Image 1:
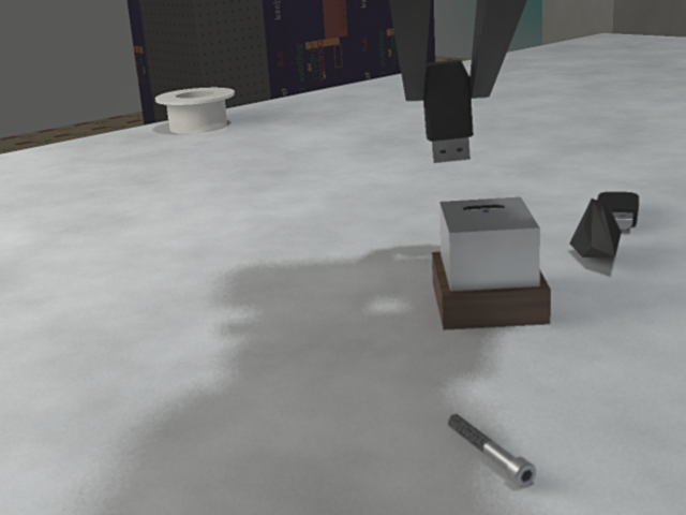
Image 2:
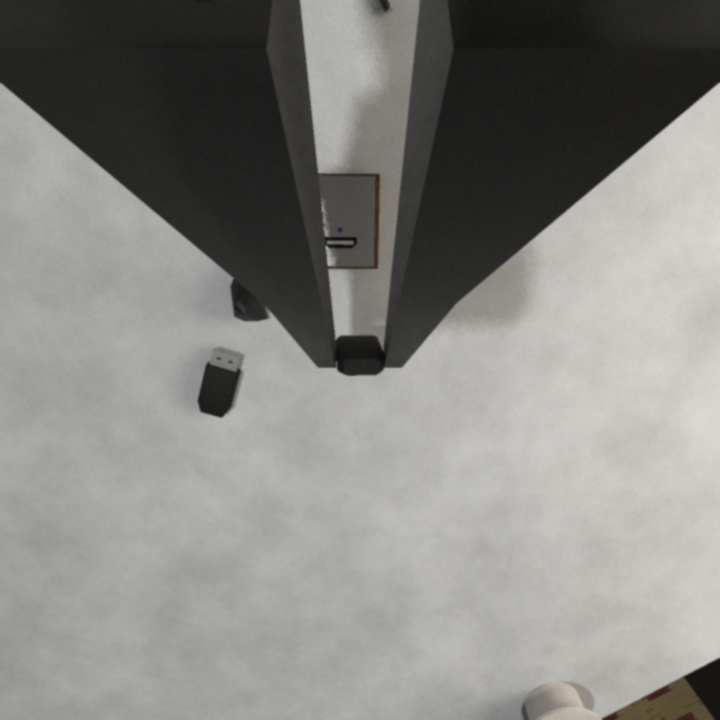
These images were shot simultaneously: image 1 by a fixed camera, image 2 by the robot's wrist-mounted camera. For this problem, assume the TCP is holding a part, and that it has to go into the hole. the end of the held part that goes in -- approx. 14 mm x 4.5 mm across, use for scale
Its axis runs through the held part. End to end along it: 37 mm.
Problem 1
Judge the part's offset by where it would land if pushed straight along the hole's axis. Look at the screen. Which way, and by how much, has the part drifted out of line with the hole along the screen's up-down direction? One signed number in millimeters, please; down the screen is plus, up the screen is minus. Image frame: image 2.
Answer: +40.5 mm
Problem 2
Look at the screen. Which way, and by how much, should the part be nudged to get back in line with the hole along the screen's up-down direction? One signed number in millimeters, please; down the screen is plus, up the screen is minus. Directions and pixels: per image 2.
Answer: -40.5 mm
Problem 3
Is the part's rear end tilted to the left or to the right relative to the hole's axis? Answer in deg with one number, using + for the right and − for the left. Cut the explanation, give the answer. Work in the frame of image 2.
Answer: +3
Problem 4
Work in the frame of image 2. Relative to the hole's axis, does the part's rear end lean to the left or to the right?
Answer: right
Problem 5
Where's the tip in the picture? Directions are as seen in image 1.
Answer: x=451, y=160
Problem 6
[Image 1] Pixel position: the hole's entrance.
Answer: x=483, y=207
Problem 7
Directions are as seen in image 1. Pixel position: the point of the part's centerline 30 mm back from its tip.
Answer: x=445, y=81
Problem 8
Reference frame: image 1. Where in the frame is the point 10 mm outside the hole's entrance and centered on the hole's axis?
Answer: x=483, y=178
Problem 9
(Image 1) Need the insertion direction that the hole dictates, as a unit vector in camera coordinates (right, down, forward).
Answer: [0.06, 0.94, 0.34]
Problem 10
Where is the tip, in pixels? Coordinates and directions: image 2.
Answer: x=356, y=339
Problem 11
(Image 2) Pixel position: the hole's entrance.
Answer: x=340, y=242
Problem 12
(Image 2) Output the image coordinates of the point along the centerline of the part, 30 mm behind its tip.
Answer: x=360, y=361
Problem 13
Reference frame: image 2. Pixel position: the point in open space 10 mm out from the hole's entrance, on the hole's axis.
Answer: x=339, y=243
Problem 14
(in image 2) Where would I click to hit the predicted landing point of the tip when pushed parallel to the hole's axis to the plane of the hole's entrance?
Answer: x=356, y=335
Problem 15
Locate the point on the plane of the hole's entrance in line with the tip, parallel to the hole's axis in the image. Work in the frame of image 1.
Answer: x=451, y=177
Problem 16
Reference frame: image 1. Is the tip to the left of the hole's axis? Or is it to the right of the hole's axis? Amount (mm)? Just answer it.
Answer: left, 11.2 mm
